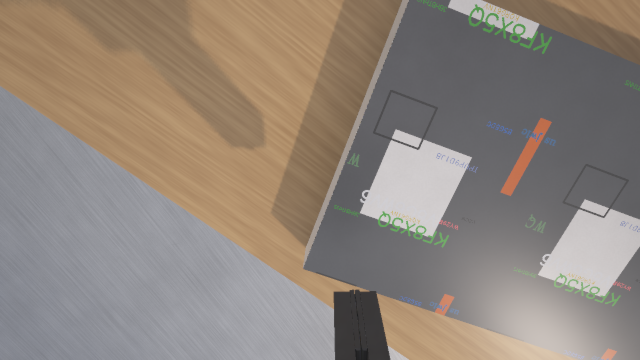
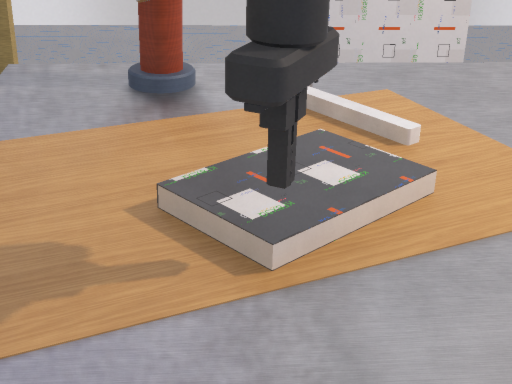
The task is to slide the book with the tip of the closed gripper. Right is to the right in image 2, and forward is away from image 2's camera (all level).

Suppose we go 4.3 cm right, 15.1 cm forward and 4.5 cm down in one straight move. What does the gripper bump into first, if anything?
The book
